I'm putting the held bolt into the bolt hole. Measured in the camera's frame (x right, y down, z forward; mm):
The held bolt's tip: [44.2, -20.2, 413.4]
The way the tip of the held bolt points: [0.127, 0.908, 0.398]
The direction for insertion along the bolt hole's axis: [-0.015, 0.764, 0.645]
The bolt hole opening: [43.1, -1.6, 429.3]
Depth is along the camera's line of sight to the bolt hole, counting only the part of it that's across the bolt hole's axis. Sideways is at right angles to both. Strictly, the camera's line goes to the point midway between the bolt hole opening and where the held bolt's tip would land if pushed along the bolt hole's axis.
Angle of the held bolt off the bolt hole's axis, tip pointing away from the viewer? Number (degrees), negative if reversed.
-15
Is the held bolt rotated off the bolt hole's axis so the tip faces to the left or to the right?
Right
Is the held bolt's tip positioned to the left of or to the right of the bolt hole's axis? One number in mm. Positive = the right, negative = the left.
0.8
